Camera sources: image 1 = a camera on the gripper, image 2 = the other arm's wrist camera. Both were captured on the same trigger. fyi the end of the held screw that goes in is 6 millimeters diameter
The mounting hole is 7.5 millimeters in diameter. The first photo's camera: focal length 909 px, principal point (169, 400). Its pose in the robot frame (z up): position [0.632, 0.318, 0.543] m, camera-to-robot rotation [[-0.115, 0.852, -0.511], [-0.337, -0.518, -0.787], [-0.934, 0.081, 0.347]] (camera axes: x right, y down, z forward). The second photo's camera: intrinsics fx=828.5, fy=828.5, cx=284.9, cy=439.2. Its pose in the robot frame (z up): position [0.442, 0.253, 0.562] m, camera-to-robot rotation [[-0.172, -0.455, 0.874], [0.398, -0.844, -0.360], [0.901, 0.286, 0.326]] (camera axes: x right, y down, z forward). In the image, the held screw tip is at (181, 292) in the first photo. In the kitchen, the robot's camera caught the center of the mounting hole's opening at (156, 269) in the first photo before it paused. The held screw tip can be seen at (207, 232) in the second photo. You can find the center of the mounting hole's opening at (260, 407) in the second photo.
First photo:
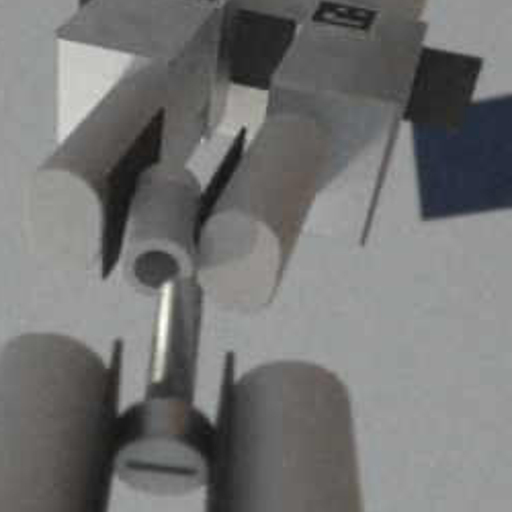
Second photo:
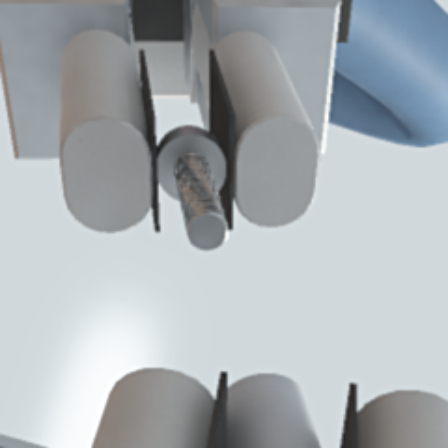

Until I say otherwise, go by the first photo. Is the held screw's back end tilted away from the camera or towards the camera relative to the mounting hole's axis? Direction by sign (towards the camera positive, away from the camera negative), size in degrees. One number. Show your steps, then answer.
If it were straight, the held screw would be seen about 36° from end-on
It's seen about 41° from end-on
Its back end leans 41 - 36 = 5° away from the camera, so its leading end points towards the camera
Answer: -5
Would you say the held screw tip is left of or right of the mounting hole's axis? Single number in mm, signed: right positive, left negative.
4.0
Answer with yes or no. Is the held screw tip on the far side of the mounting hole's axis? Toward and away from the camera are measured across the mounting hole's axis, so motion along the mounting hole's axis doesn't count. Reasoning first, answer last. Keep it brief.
The first photo: leading end at (181, 292), mounting hole at (156, 269)
The second photo: leading end at (207, 232), mounting hole at (260, 407)
Let g be the gap along the axis, d the offset away from the first photo's camera, and s the offset to the right in the first photo
s ≈ 4.0 mm
In the first photo it looks 2.5 mm out along the axis: 0.57 g + 0.82 d - 0.02 s = 2.5
In the second photo it looks 25.6 mm out along the axis: 0.67 g - 0.72 d + 0.15 s = 25.6
Solving: g = 23.3 mm, d = -13.0 mm
Answer: no
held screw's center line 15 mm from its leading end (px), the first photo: (171, 375)
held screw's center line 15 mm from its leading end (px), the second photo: (197, 191)
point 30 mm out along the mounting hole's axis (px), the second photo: (229, 283)
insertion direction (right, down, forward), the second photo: [0.18, 0.68, -0.71]
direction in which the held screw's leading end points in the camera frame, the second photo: [0.18, 0.62, -0.77]
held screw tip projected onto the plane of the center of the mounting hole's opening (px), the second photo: (229, 328)
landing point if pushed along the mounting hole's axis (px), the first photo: (191, 201)
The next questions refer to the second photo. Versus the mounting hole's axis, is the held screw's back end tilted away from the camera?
yes
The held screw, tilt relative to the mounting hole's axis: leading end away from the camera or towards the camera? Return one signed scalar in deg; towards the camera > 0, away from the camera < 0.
5
